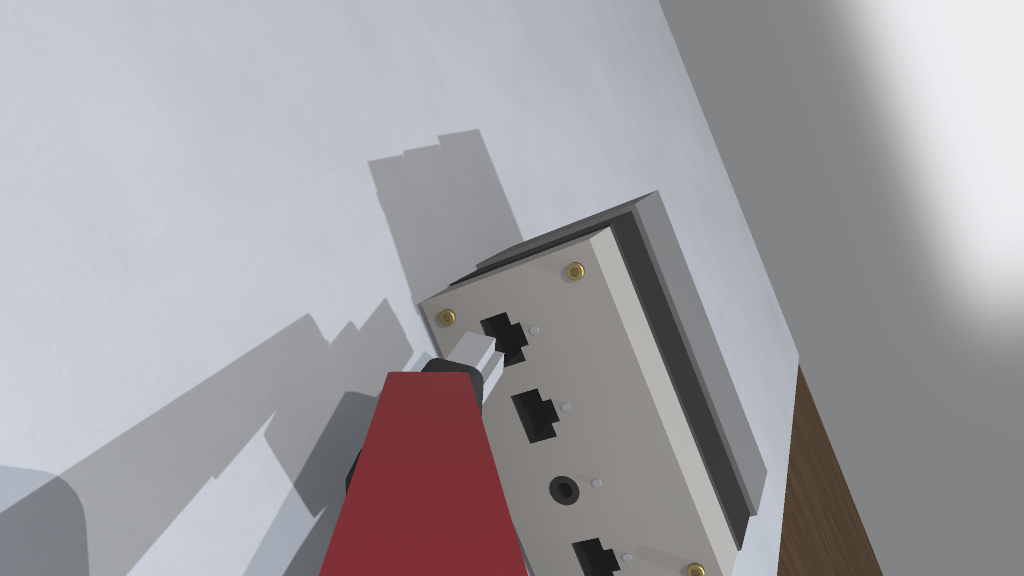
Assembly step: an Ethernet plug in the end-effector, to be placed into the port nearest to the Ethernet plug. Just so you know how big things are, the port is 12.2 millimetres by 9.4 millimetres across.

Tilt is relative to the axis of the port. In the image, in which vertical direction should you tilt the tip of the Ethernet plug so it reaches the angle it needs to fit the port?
Down

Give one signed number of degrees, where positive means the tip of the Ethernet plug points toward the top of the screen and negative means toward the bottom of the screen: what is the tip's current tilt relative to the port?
13

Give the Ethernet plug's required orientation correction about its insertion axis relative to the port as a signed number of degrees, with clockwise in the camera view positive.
-32°

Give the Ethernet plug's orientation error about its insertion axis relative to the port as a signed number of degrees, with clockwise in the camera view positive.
32°

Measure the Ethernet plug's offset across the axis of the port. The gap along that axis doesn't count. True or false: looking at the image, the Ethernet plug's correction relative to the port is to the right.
True

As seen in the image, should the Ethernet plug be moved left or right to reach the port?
Right

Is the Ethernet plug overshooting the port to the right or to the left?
left
